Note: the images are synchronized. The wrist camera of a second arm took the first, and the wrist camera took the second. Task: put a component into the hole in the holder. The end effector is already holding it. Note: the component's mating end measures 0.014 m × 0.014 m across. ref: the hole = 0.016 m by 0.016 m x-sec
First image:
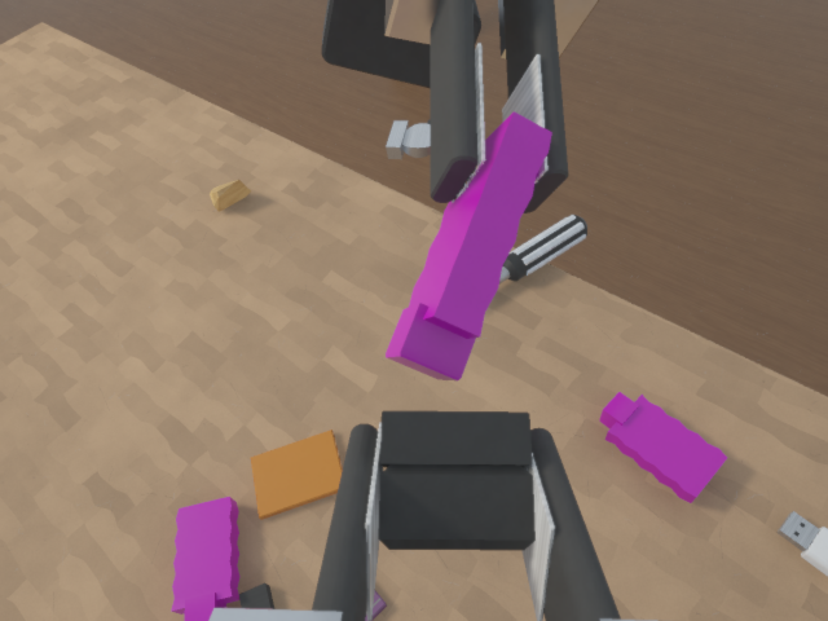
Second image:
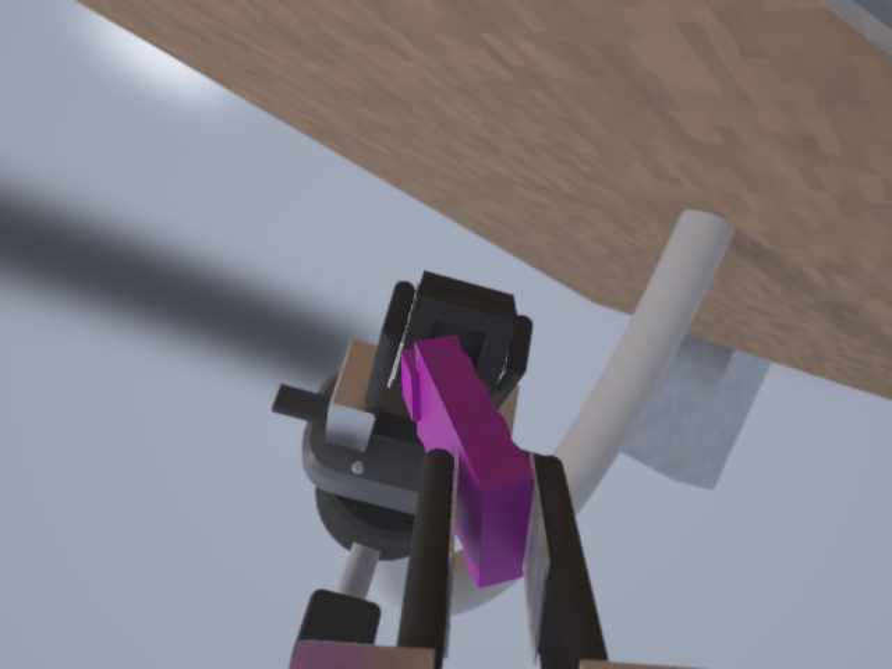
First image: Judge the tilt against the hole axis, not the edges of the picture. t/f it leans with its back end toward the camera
true

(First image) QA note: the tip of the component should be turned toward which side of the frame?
Right

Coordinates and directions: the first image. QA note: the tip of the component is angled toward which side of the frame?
Left

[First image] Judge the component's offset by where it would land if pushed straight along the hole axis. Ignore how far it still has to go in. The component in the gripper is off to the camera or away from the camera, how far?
To the camera, 2 mm.

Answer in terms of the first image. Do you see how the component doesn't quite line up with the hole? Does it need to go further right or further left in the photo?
It needs to go further right.

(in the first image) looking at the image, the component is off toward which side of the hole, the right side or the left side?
the left side

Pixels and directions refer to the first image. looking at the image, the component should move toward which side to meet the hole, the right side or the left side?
the right side
